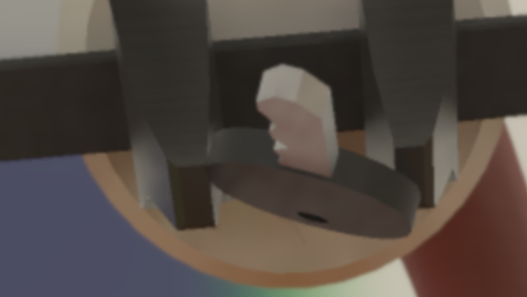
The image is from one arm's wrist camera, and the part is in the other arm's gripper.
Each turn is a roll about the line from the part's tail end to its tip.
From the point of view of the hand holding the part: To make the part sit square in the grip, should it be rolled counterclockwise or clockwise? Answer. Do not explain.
clockwise
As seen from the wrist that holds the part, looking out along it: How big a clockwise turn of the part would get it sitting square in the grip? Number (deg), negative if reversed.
20
